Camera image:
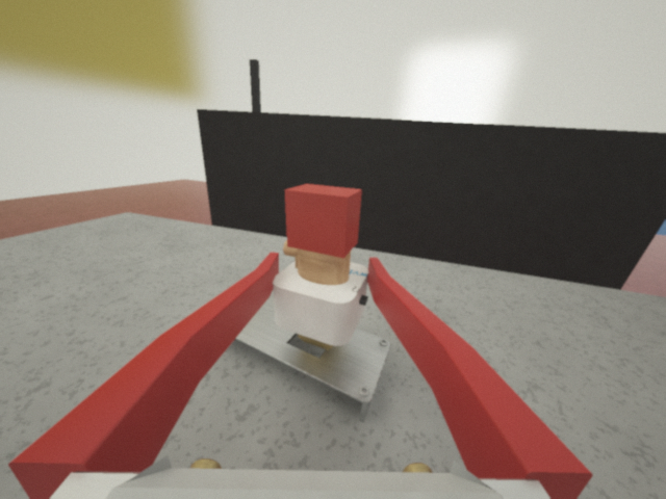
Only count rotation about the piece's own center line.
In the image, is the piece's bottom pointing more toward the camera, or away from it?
Away
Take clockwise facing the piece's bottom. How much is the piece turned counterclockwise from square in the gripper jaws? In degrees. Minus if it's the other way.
23
